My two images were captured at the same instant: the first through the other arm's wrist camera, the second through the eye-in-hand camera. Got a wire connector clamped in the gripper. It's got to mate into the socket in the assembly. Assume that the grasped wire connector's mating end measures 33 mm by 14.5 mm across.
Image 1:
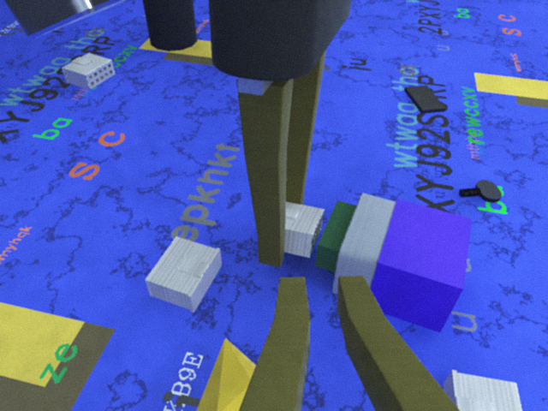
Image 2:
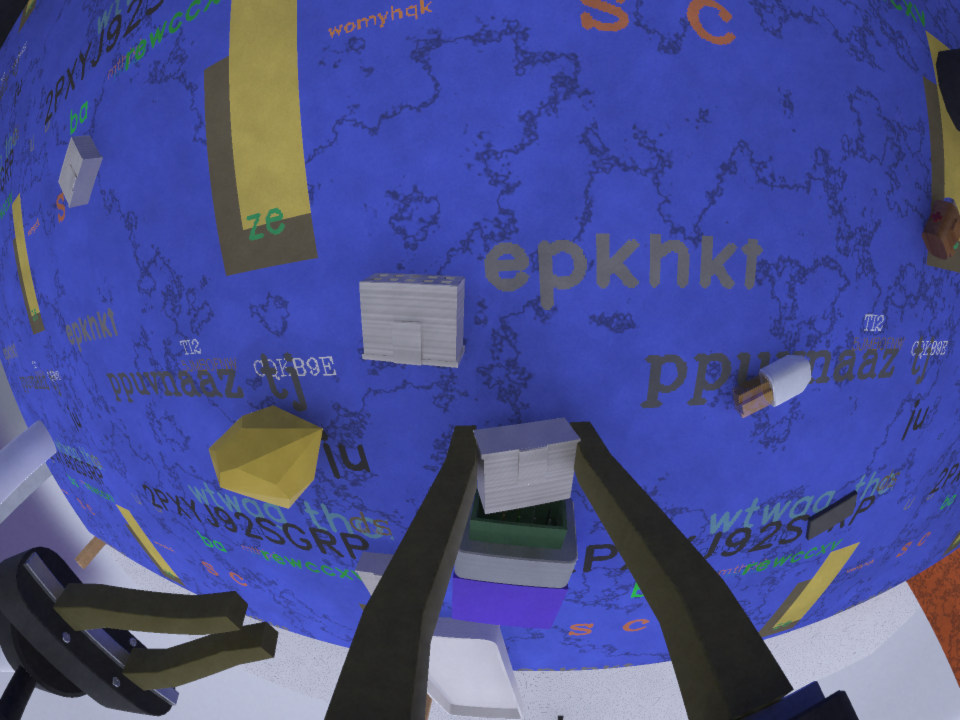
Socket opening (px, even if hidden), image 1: (326, 232)
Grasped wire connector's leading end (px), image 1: (317, 232)
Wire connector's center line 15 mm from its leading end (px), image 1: (291, 227)
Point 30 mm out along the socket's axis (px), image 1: (276, 217)
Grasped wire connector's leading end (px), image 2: (523, 494)
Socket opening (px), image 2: (520, 508)
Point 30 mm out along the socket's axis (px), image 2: (530, 448)
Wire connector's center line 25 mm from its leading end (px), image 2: (525, 441)
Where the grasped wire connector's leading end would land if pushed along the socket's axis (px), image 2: (521, 503)
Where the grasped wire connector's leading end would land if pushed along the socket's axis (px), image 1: (326, 235)
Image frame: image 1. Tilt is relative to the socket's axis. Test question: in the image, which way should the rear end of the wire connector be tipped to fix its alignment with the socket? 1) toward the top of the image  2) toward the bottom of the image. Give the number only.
1
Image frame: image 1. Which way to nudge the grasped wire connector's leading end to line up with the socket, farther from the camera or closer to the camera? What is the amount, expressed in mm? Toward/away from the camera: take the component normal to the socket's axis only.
Closer, 2.4 mm
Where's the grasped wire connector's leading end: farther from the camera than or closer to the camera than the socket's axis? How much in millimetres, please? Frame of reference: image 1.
Farther, 2.4 mm
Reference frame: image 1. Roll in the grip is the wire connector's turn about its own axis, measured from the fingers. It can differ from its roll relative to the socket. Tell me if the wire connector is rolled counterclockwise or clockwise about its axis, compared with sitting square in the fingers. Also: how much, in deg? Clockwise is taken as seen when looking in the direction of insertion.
Counterclockwise, 11.4 degrees
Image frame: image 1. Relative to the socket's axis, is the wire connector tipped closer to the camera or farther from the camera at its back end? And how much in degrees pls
Closer, 2.4 degrees
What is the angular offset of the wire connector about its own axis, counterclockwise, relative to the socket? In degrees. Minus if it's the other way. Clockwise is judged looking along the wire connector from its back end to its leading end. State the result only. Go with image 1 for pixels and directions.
+18.4
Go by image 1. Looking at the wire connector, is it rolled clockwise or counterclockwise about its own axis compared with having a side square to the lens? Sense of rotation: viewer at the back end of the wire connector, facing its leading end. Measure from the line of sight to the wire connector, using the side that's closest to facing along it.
Clockwise
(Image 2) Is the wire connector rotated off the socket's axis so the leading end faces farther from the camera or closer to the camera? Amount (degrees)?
Closer, 0.9 degrees
